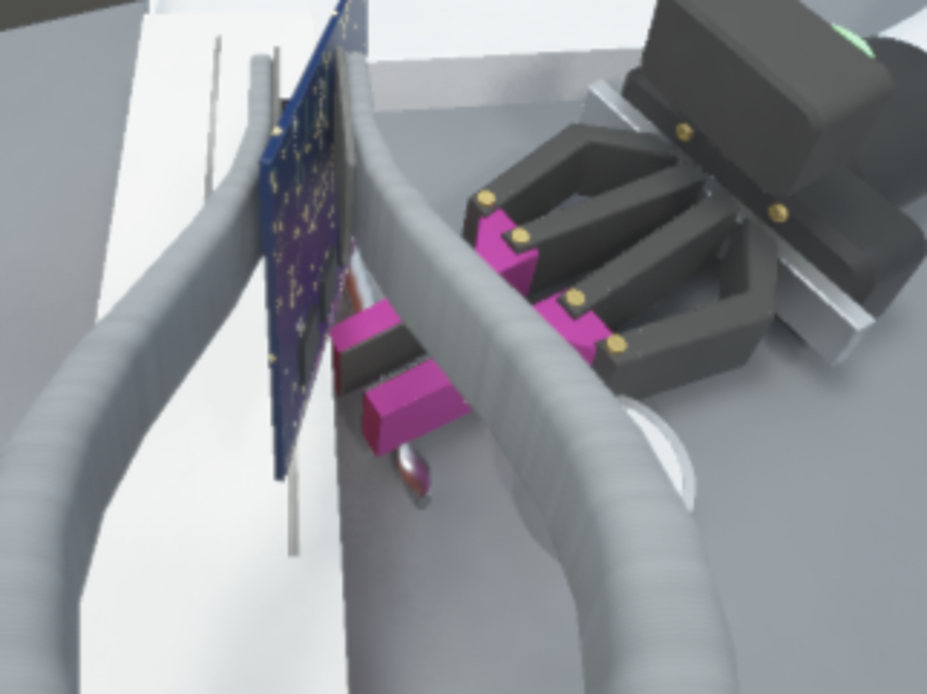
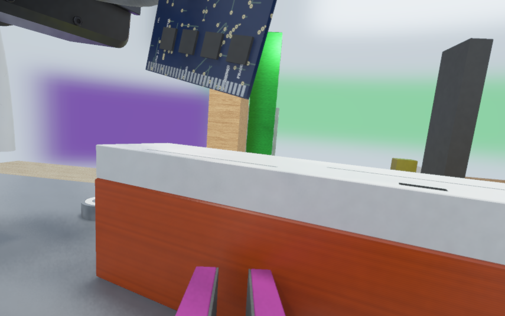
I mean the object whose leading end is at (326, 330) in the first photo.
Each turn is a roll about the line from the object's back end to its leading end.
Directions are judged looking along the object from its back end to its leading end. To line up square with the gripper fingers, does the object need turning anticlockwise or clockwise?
anticlockwise
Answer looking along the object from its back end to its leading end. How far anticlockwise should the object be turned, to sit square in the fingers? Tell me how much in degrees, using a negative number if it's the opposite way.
+15
